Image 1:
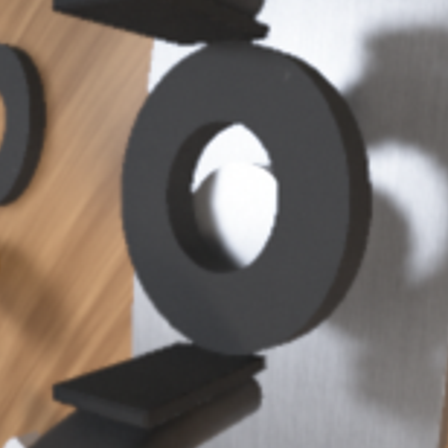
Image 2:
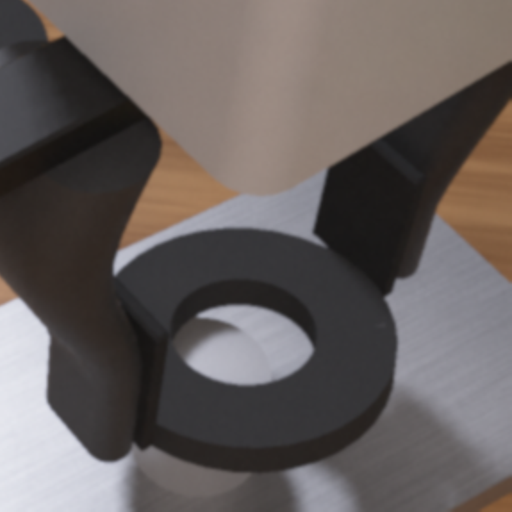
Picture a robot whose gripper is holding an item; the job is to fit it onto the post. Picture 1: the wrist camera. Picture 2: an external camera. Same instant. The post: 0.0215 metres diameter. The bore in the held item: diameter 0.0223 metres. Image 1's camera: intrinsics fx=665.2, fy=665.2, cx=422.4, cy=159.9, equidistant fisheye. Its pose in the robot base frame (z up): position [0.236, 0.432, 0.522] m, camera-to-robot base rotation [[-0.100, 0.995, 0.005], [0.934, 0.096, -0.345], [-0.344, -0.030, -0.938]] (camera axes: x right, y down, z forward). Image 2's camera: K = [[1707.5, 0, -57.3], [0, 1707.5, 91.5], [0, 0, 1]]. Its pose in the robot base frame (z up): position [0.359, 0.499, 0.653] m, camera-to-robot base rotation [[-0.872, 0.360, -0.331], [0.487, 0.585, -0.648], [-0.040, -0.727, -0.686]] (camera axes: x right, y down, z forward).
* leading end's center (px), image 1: (243, 197)
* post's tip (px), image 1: (236, 230)
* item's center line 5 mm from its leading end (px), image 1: (221, 197)
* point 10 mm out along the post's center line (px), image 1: (197, 234)
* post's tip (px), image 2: (202, 370)
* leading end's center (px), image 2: (242, 356)
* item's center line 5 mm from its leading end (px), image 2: (242, 334)
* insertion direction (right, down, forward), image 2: [0.04, 0.73, 0.69]
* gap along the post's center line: 3 mm
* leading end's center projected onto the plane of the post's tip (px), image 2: (240, 366)
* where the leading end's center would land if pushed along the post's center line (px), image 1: (252, 197)
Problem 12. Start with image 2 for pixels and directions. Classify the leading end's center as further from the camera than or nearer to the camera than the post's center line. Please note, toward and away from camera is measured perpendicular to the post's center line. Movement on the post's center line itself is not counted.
further
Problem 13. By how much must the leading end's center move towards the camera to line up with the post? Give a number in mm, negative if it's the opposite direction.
2
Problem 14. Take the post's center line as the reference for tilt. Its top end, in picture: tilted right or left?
left
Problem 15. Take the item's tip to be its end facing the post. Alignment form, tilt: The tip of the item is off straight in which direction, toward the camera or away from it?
The tip is off straight by 5° toward the camera.
